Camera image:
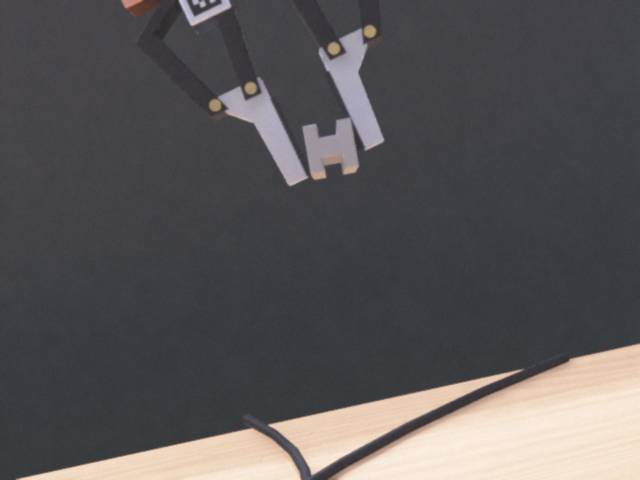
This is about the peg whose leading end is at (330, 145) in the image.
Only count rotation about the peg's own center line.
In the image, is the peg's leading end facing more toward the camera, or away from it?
Toward

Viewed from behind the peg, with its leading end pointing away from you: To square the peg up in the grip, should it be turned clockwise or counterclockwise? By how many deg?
Clockwise, 15°
